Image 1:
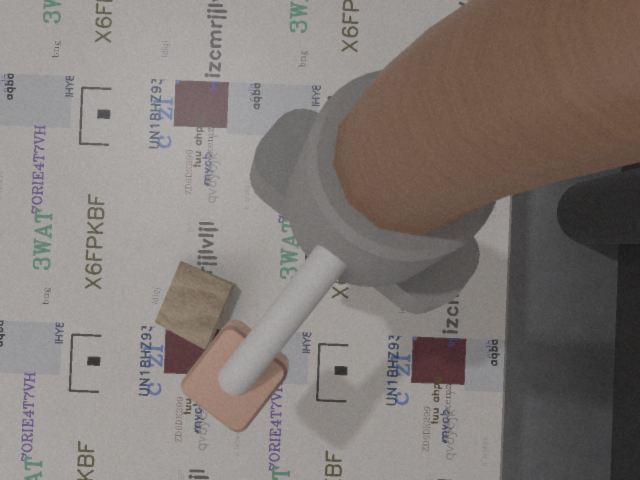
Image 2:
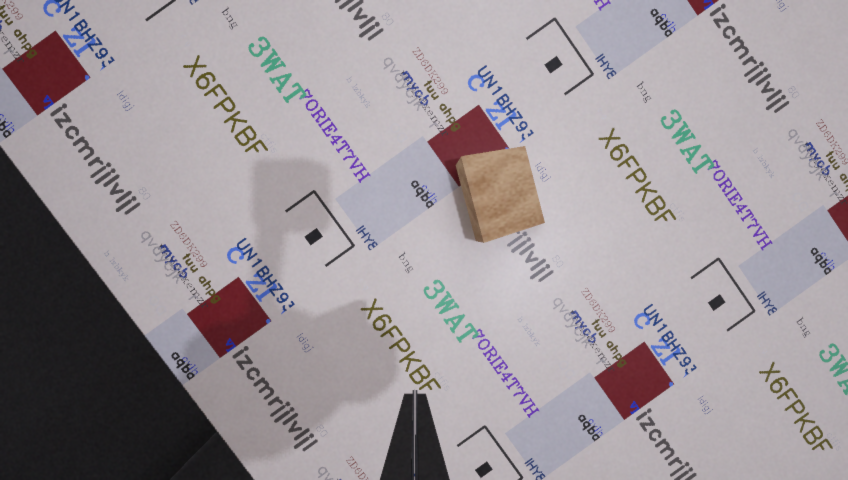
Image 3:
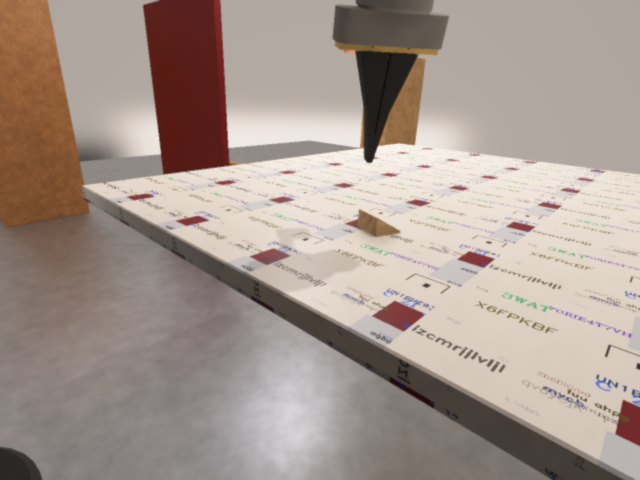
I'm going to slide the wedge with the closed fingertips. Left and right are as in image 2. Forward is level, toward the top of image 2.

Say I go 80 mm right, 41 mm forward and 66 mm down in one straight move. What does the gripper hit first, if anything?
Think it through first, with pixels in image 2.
Path of the gripper's tip: (415, 409) to (583, 255)
Height above the table: 109 mm to 43 mm
Nothing is in the way.
Answer: Nothing
